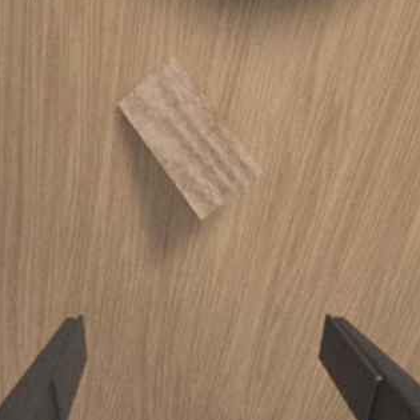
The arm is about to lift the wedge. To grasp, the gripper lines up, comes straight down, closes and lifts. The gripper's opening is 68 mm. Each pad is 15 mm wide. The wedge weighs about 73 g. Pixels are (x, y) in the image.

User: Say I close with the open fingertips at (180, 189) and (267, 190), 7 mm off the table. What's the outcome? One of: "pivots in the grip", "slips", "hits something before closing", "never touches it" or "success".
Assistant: hits something before closing
